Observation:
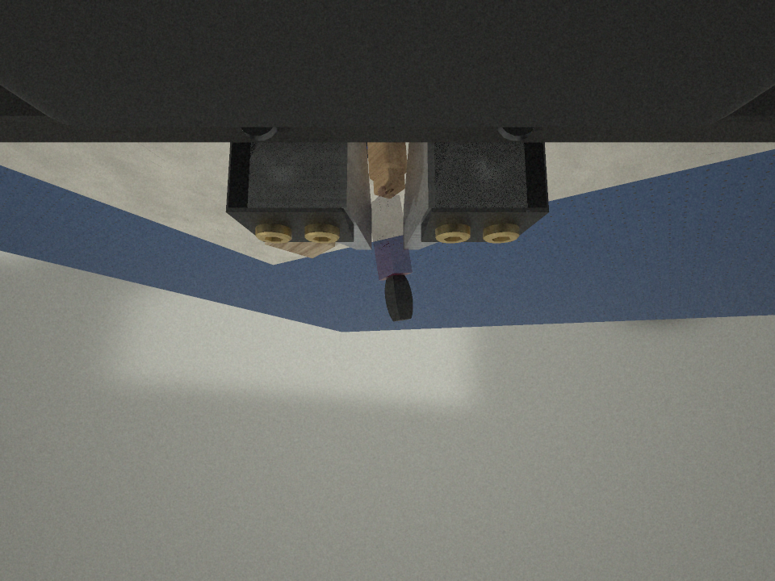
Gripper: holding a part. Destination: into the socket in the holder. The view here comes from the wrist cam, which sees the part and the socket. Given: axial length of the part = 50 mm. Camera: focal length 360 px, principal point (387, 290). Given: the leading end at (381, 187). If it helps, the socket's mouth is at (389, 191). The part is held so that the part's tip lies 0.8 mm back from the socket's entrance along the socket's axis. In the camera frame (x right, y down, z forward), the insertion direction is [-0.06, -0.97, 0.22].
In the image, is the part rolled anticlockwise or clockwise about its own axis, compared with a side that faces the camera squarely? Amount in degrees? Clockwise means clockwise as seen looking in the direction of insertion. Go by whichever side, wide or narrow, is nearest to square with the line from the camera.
Hard to tell from this view: somewhere between 68.0° clockwise and 25.0° clockwise. A closer look or another angle would help.
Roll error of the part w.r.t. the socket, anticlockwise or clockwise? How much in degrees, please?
Can't tell exactly from this view: somewhere between 9.0° clockwise and 34.0° anticlockwise. I'd look again from closer, or from another side.
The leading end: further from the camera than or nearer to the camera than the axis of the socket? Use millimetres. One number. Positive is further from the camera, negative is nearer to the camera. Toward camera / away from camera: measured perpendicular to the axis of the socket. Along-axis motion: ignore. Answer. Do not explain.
-4.6
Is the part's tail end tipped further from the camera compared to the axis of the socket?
Yes
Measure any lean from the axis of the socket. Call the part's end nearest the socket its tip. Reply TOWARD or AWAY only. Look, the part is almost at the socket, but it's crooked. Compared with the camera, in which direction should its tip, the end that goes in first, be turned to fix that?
AWAY
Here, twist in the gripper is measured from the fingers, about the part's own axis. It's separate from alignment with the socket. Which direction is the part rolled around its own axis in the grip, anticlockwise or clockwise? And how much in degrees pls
Can't tell exactly from this view: somewhere between 38.0° clockwise and 5.0° anticlockwise. A closer look or another angle would help.
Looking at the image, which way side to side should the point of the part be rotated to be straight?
Right
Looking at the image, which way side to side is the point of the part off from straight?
Left
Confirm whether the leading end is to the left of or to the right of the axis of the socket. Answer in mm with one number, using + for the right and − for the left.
-3.0
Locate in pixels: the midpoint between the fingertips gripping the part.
(387, 231)
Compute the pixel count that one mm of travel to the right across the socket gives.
2.6
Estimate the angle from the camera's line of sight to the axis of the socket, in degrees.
62.0
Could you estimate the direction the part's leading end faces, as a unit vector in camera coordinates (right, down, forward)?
[-0.15, -0.98, 0.14]
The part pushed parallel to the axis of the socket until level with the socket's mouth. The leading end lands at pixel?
(381, 185)
